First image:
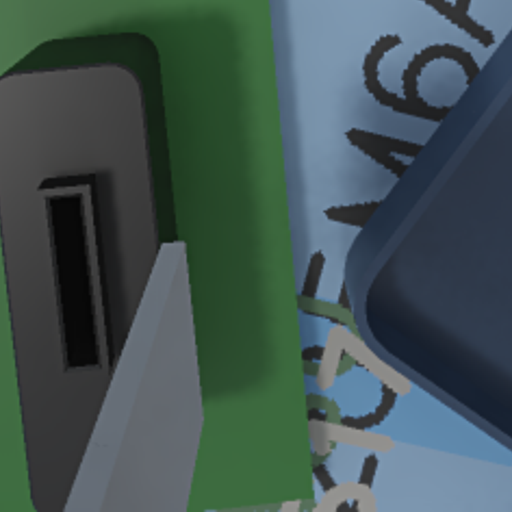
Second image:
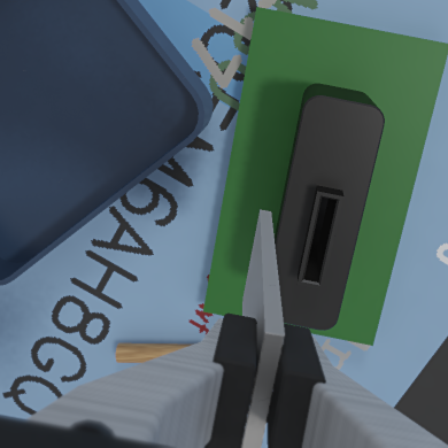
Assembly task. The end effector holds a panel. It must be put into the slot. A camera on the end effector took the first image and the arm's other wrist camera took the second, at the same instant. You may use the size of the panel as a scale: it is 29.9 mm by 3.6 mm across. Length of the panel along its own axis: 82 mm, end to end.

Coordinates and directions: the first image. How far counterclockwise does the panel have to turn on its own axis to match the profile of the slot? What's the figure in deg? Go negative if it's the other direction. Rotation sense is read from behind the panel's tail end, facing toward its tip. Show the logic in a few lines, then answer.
Across its tip, its midline runs from (172, 332) to (194, 330)
Matched to the slot, that would run from (172, 332) to (194, 330)
So it's rolled about 0°
Answer: 0
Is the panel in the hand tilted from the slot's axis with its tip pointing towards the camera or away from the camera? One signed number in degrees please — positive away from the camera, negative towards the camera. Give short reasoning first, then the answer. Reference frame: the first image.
If it were straight, the panel would be seen about 22° from end-on
It's seen about 26° from end-on
Its tail end leans 26 - 22 = 4° away from the camera, so its tip points towards the camera
Answer: -4
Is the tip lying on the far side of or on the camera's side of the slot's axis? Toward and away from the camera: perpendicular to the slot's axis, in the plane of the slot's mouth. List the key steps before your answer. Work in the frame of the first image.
The first image: tip at (183, 331), slot at (73, 283)
The second image: tip at (256, 255), slot at (320, 241)
Let g be the gap along the axis, d the offset away from the first image's camera, and s the offset to the right in the first image
s ≈ 20.0 mm
In the first image it looks 1.0 mm out along the axis: 0.35 g + 0.93 d - 0.12 s = 1.0
In the second image it looks 3.3 mm out along the axis: 0.35 g - 0.76 d - 0.55 s = 3.3
Solving: g = 26.9 mm, d = -6.4 mm
Answer: camera's side
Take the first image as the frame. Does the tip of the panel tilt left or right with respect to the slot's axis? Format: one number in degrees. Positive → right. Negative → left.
3
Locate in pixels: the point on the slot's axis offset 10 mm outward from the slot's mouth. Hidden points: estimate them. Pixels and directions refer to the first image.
(65, 303)
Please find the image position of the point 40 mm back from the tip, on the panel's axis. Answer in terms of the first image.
(146, 472)
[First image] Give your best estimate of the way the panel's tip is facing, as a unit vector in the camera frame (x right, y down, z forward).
[0.01, -0.14, 0.99]
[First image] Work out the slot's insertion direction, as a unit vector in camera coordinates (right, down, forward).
[-0.07, -0.09, 0.99]
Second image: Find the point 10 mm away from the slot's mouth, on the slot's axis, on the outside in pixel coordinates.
(320, 251)
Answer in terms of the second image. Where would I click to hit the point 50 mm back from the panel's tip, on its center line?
(258, 328)
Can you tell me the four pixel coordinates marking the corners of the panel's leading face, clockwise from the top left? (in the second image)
(259, 209), (271, 211), (253, 300), (242, 298)
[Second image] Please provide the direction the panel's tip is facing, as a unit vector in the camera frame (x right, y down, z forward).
[-0.02, -0.20, 0.98]
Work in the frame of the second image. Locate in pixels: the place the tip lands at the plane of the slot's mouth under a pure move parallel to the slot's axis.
(262, 227)
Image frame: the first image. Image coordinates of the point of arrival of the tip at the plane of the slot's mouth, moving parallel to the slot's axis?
(189, 275)
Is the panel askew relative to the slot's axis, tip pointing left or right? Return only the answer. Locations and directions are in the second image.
left
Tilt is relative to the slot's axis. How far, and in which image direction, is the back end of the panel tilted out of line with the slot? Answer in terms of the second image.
5° to the right
